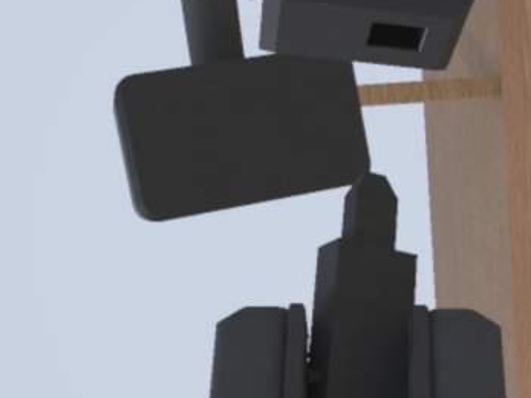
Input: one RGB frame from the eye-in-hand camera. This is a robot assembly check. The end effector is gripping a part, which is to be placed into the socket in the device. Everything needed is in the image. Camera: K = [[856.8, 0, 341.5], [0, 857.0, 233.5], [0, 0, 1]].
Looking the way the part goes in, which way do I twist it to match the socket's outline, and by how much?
Counterclockwise, 20°

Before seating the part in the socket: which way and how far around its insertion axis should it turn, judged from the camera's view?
counterclockwise 20°

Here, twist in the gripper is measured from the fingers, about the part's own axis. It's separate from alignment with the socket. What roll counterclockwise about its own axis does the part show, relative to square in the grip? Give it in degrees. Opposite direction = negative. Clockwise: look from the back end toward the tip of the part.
-29

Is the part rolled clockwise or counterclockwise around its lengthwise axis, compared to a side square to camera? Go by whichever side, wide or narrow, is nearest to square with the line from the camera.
clockwise

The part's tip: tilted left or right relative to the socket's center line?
right

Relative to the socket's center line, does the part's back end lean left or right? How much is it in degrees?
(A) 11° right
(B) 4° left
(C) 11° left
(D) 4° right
B

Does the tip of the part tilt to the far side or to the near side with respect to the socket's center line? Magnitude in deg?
near side, 11°

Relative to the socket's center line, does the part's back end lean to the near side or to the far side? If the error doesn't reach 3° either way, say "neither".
far side

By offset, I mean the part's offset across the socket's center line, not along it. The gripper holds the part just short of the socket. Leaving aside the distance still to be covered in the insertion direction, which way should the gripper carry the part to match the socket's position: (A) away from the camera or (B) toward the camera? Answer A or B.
B

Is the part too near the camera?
No

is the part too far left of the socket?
yes
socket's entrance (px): (396, 37)
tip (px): (372, 175)
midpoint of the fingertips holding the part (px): (358, 318)
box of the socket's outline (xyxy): [366, 22, 426, 51]
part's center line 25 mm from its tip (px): (357, 394)
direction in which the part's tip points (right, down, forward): [0.08, -0.95, 0.30]
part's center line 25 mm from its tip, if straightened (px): (372, 385)
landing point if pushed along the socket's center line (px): (373, 85)
